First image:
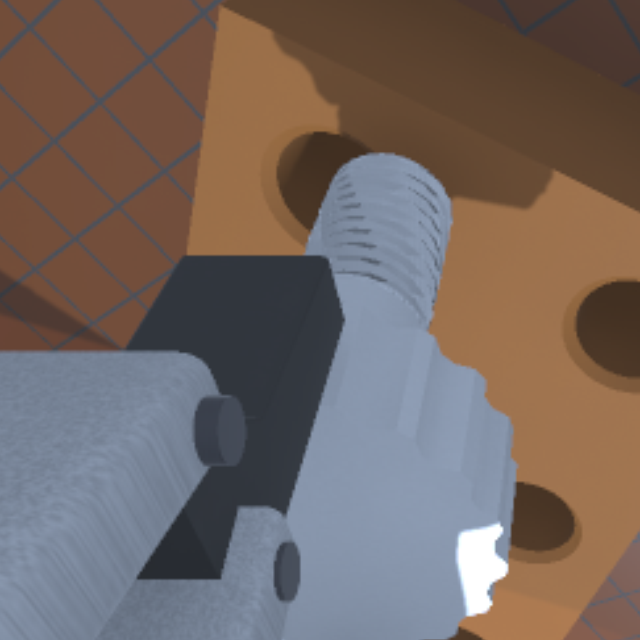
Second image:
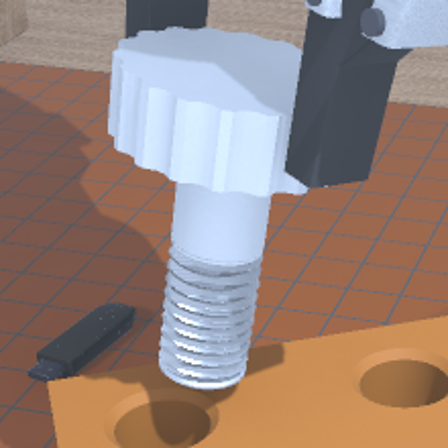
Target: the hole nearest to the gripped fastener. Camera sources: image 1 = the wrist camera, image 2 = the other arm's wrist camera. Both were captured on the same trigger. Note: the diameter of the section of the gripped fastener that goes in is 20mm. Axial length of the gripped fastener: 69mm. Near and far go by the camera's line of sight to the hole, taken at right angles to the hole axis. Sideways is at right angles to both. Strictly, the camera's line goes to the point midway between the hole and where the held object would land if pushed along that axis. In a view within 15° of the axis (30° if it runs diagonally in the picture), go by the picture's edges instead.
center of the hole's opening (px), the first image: (331, 197)
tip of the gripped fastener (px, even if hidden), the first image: (391, 205)
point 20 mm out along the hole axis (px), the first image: (282, 257)
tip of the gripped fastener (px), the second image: (202, 367)
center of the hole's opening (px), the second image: (161, 419)
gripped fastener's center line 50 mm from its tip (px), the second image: (228, 159)
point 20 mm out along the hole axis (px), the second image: (151, 342)
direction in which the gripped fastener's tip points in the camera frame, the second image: [-0.20, 0.83, 0.53]
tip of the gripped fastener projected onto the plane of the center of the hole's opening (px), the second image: (204, 391)
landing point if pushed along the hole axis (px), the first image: (404, 187)
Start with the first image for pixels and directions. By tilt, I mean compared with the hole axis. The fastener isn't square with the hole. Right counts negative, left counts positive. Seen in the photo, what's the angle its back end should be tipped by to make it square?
11°
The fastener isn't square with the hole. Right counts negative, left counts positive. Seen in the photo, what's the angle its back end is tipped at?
-11°
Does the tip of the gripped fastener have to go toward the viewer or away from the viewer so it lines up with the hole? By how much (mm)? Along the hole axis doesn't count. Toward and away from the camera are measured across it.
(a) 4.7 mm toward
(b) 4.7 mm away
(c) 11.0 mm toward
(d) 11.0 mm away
d
